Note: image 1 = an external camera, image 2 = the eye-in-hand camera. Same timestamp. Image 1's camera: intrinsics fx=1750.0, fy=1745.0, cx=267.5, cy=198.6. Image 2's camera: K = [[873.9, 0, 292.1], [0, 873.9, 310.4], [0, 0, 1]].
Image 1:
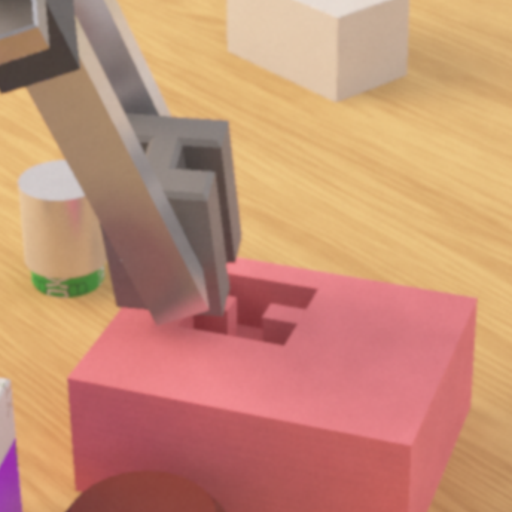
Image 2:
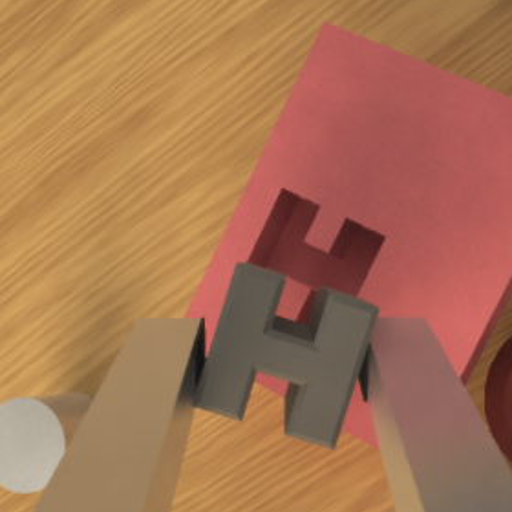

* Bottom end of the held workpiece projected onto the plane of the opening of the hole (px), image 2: (296, 336)
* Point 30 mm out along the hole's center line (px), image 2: (268, 251)
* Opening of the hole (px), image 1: (249, 307)
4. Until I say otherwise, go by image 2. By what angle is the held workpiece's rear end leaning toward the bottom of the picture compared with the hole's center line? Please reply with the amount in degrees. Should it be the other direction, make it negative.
2.6
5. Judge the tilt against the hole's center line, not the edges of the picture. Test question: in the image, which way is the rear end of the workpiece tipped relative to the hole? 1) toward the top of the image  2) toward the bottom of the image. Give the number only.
2
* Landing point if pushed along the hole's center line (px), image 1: (181, 306)
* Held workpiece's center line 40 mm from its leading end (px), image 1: (162, 159)
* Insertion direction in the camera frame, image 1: [0.01, 0.88, 0.48]
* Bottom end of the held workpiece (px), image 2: (284, 336)
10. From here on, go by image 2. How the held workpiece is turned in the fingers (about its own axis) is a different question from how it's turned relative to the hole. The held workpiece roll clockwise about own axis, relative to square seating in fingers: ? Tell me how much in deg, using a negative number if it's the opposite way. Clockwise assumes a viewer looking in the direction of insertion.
17.8
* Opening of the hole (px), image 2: (307, 265)
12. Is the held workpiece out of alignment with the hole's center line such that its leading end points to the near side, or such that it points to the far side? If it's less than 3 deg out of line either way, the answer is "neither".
Far side
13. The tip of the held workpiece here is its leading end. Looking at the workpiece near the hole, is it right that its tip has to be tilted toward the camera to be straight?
Yes
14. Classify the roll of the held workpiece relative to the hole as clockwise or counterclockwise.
Counterclockwise
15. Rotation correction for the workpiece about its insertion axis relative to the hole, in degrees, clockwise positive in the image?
+8.6
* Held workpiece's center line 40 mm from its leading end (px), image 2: (285, 356)
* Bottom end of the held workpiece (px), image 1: (180, 274)
